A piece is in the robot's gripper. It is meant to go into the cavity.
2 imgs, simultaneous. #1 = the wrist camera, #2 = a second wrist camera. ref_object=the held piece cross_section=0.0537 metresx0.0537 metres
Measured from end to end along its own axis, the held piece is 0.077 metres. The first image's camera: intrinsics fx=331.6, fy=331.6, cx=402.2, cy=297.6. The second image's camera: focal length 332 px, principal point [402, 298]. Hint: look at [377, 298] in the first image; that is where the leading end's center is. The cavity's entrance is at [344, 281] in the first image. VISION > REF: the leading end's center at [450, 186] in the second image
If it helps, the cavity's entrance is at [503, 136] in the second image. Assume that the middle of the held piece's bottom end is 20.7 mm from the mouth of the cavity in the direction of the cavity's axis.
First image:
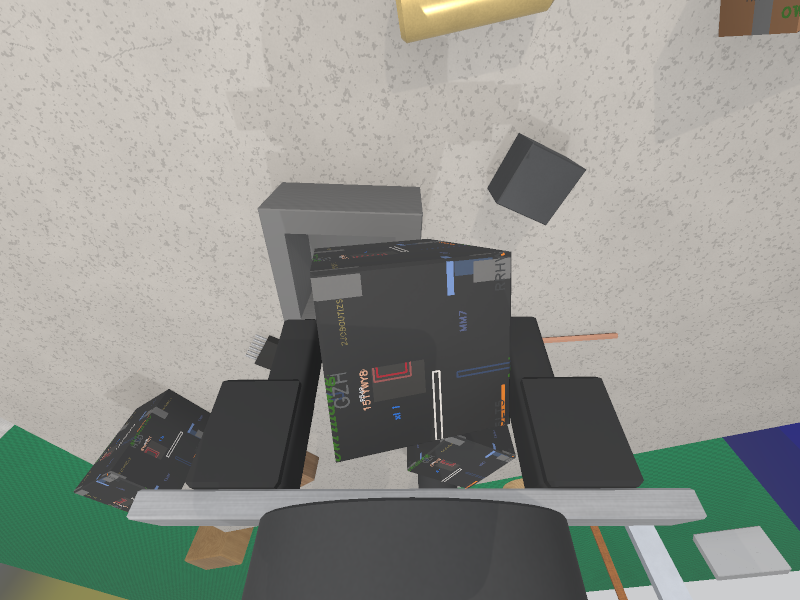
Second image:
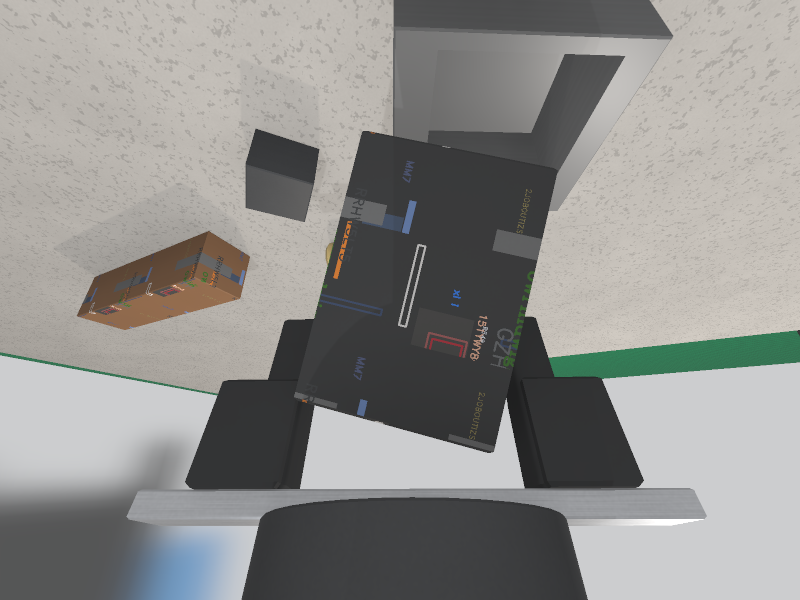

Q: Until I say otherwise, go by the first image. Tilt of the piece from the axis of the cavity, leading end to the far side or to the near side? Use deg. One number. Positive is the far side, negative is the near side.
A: 26
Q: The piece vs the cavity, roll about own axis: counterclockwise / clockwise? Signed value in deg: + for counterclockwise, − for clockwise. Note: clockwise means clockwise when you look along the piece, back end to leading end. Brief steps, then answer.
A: Across its leading end, its midline runs from [324, 304] to [428, 292]
Matched to the cavity, that would run from [324, 302] to [428, 294]
So it's rolled about 3° counterclockwise
So: 3
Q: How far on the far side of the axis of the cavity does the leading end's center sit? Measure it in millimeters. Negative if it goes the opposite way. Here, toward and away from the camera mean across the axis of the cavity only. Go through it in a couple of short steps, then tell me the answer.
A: The first image: leading end at [377, 298], cavity at [344, 281]
The second image: leading end at [450, 186], cavity at [503, 136]
Let g be the gap along the axis, d the offset away from the first image's camera, and s the offset to the right in the first image
s ≈ 18.8 mm
In the first image it looks 3.6 mm out along the axis: 0.57 g + 0.82 d - 0.07 s = 3.6
In the second image it looks 9.8 mm out along the axis: 0.65 g - 0.6 d - 0.46 s = 9.8
Solving: g = 20.7 mm, d = -8.4 mm
So: -8.4
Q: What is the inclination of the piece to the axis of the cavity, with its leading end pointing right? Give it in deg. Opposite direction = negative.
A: -8
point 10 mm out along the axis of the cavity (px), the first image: [341, 292]
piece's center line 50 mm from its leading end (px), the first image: [401, 329]
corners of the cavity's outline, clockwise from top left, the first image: [284, 233], [395, 237], [393, 321], [300, 318]
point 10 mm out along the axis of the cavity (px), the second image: [507, 155]
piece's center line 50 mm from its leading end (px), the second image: [417, 325]
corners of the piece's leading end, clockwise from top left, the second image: [366, 130], [553, 167], [506, 223], [388, 198]
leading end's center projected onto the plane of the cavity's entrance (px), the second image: [447, 145]
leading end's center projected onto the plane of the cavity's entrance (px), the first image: [380, 275]
